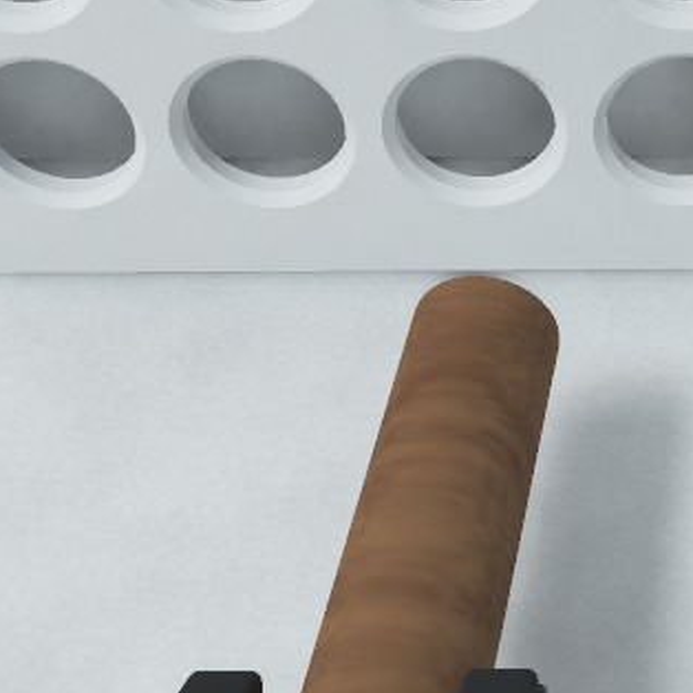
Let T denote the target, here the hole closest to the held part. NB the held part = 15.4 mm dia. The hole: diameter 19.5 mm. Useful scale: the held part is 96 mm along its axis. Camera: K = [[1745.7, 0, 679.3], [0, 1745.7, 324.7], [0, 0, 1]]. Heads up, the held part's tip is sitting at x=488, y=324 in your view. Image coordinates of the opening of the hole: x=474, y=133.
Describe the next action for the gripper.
Tilt the held part's back end 5.3° right, pivoting on its tip. Shift the held part 4.1 mm left and 2.2 mm to the far side. Then push it straight in.

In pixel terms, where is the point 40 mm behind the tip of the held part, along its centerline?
x=412, y=630

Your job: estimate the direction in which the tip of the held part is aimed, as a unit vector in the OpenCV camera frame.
[0.08, -0.67, 0.74]

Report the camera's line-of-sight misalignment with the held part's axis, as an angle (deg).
43.3°

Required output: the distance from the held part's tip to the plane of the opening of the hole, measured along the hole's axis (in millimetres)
36.6 mm

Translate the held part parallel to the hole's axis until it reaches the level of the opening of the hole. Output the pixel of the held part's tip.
x=510, y=122

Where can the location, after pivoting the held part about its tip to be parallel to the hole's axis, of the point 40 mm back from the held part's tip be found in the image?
x=455, y=629
